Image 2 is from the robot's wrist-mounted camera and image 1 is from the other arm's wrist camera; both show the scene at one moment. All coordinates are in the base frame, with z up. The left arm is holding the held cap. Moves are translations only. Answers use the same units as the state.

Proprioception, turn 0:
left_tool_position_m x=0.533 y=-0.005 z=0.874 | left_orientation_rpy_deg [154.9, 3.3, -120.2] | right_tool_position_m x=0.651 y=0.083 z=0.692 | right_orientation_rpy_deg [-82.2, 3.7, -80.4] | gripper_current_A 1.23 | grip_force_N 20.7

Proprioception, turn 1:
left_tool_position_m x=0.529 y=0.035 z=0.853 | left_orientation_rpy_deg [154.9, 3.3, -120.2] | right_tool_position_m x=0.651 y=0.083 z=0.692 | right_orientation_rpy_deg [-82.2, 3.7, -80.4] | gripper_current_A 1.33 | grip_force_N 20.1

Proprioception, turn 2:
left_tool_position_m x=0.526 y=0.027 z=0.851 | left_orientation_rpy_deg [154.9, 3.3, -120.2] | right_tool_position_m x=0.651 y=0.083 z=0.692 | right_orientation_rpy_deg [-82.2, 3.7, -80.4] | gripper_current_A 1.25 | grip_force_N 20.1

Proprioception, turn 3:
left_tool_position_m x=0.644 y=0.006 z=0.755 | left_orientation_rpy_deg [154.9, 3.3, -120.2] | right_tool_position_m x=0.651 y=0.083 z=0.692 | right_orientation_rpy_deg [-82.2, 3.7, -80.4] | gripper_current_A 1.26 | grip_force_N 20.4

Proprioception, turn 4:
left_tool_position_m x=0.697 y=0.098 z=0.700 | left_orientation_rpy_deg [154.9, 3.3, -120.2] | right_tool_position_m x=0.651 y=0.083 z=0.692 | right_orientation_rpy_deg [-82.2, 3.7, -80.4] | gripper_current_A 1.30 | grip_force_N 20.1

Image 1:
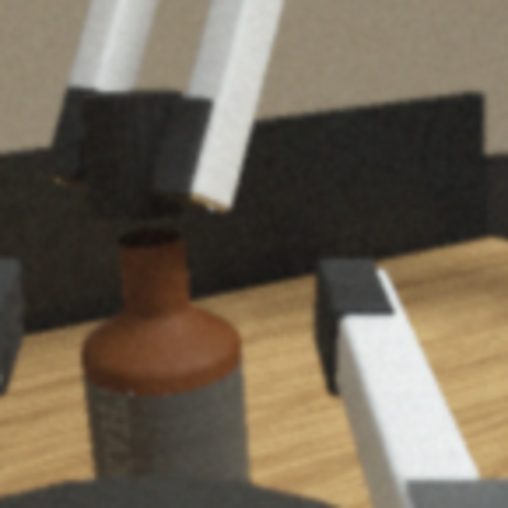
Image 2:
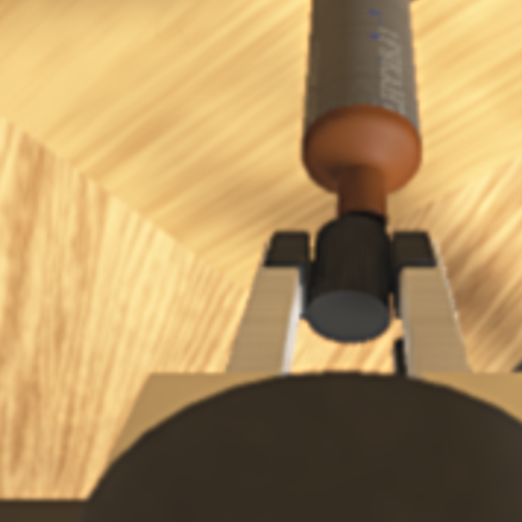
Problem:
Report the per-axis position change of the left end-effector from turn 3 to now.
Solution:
x=0.053 y=0.092 z=-0.055
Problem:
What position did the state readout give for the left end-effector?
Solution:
x=0.697 y=0.098 z=0.700
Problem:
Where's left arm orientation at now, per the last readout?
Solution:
[154.9, 3.3, -120.2]
